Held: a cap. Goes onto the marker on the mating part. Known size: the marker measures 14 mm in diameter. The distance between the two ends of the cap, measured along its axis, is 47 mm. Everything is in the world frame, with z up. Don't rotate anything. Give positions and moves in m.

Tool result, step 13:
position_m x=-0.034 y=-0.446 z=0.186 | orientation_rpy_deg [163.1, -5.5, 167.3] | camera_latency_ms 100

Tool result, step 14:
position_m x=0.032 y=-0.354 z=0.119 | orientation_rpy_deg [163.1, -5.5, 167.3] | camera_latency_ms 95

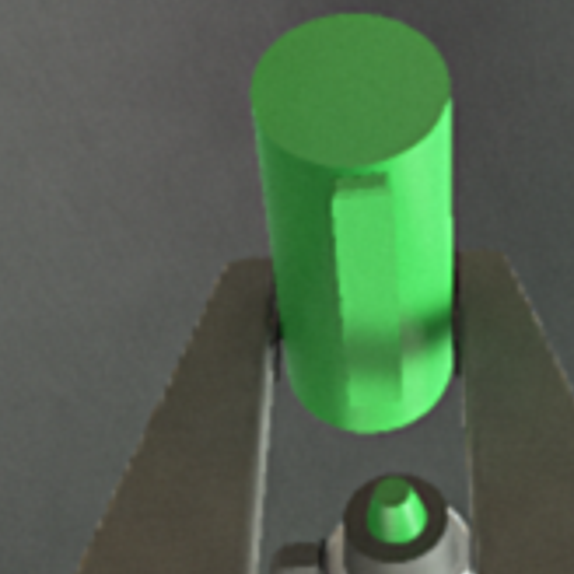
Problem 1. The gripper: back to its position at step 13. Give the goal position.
x=-0.034 y=-0.446 z=0.186
